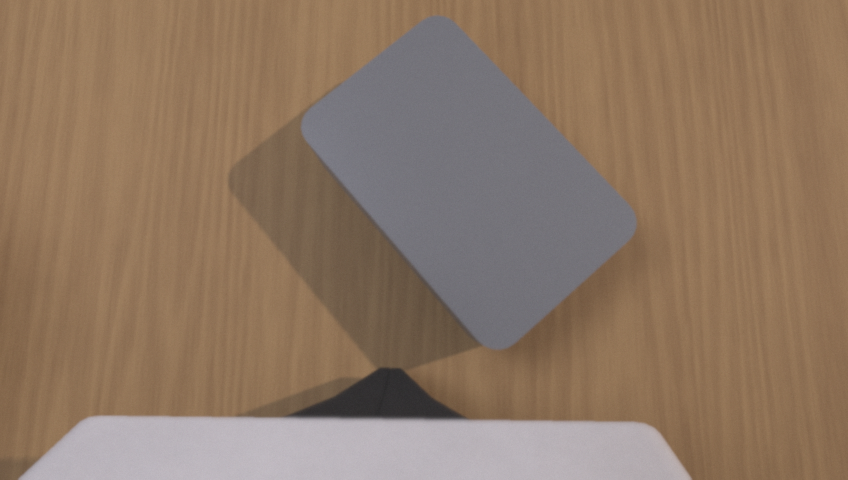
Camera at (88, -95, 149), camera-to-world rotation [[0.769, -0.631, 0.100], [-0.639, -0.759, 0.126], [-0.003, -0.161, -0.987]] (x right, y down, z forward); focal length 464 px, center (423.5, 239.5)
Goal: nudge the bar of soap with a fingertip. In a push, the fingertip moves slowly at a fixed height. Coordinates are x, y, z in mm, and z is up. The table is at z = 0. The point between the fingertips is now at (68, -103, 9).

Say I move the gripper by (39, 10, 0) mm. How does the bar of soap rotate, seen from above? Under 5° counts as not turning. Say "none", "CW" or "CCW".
CCW

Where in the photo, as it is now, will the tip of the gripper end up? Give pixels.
(469, 269)

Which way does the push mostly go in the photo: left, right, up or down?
up

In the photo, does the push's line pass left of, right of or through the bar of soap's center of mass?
Right of it
